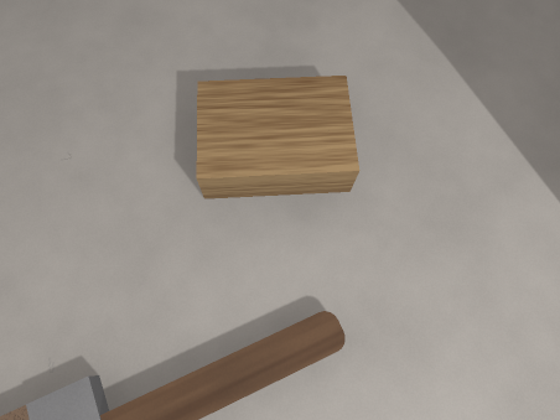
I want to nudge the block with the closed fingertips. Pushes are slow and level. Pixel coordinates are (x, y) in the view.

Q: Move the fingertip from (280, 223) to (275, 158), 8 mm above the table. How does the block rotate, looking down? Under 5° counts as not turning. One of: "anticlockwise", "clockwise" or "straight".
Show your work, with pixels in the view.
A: In the view, it goes mostly up.
The center of mass is at (275, 137). Projected to the push's height, it's at (274, 142).
The push's line passes through the center of mass.
Pushing up, through the center of mass, slides it with almost no turn.
Answer: straight
